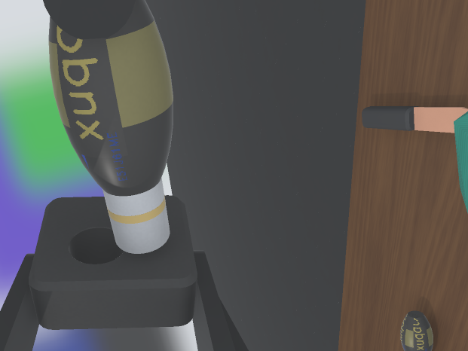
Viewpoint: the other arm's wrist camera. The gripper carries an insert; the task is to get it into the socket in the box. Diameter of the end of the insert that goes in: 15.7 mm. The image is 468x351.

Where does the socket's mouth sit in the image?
[97, 244]
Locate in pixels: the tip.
[142, 237]
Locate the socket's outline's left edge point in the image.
[68, 245]
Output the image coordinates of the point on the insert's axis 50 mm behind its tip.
[106, 54]
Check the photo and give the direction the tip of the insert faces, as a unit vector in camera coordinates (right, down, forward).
[0.16, 0.79, 0.60]
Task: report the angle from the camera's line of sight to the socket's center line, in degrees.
51°
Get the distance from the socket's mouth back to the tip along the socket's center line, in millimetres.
1.3 mm
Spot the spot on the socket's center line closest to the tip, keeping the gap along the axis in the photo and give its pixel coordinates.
[96, 240]
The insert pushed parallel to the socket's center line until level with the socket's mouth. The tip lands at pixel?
[142, 240]
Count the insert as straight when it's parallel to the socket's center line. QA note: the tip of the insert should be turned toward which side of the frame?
Left
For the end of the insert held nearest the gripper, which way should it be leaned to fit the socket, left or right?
right
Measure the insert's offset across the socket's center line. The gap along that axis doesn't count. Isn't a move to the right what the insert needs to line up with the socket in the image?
No
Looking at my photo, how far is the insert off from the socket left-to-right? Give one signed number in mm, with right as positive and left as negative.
+13.0 mm
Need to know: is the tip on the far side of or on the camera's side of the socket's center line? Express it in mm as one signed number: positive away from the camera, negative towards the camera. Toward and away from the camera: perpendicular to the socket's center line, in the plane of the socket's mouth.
0.6
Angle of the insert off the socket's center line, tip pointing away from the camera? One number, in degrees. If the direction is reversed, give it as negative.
-3
